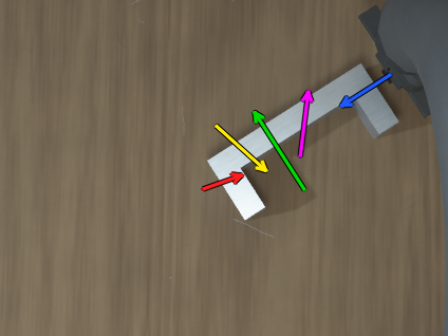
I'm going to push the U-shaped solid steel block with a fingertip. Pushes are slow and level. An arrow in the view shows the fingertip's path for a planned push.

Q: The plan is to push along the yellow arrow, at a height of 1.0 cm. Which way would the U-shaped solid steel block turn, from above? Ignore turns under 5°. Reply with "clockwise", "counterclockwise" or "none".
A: counterclockwise
